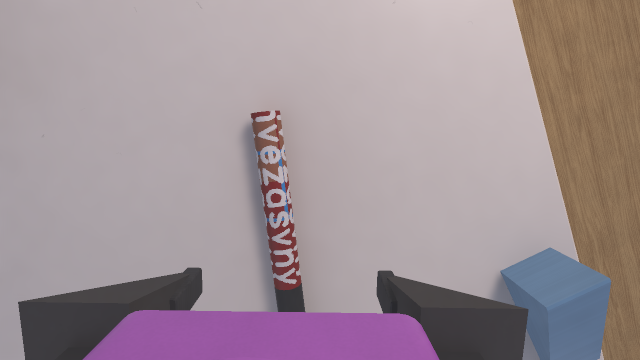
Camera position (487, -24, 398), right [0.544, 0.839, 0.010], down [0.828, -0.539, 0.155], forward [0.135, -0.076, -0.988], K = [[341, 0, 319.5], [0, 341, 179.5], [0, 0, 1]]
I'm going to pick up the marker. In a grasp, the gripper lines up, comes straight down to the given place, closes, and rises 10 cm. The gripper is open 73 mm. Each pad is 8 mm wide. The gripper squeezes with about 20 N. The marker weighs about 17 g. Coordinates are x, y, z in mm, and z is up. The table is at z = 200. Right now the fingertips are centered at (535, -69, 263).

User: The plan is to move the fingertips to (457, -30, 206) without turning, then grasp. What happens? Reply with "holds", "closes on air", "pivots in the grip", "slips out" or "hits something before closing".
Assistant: closes on air
